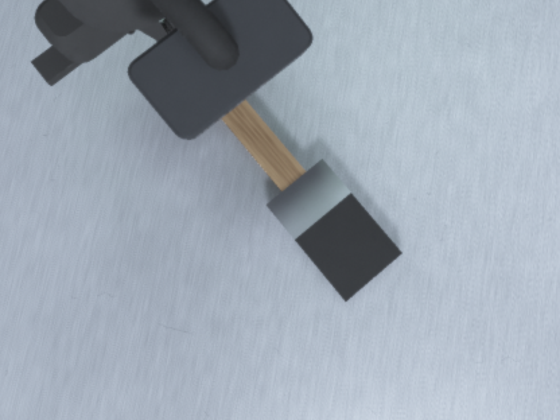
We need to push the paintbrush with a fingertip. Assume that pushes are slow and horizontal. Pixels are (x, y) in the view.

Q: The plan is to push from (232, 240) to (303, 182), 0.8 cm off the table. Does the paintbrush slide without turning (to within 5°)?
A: Yes
